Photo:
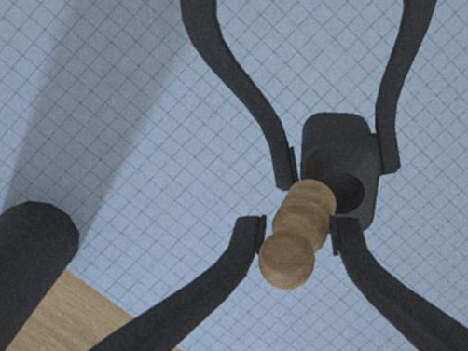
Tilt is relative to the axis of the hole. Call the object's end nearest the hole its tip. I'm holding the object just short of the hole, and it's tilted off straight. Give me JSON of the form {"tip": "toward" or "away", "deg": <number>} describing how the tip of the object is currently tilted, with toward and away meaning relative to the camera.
{"tip": "away", "deg": 7.8}
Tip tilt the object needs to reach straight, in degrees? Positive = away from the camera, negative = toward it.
-7.8°
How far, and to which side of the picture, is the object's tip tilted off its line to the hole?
12.0° to the right
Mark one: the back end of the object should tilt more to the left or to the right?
right
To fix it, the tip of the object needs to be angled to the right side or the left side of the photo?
It needs to be angled to the left side.
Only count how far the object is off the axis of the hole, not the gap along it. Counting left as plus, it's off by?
10 mm
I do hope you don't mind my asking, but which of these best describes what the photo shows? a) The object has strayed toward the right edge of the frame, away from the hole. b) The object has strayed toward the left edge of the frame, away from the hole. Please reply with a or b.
b
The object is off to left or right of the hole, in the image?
Left
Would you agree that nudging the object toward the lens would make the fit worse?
Yes
